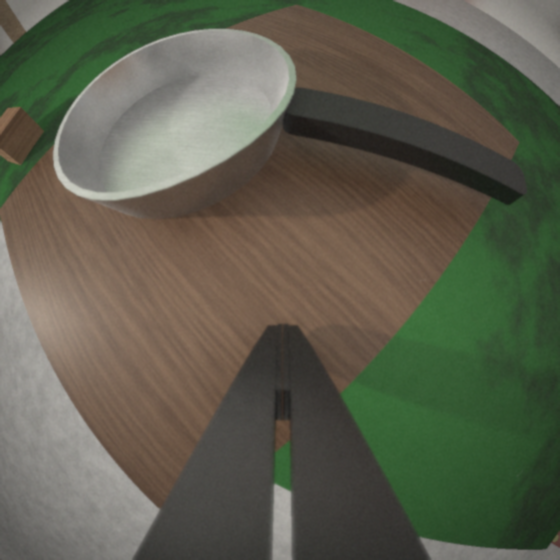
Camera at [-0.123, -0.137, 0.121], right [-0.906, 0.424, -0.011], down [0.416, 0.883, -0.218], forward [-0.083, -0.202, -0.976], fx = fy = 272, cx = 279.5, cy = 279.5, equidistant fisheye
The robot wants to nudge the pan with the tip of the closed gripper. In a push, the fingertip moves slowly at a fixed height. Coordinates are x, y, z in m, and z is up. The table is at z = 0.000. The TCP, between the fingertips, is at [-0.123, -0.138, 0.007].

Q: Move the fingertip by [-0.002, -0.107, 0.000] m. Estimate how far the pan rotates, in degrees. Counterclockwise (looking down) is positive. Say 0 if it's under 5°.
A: 0

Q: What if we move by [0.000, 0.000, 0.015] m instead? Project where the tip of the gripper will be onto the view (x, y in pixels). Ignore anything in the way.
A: [281, 339]

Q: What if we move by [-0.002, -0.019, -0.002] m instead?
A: [267, 295]
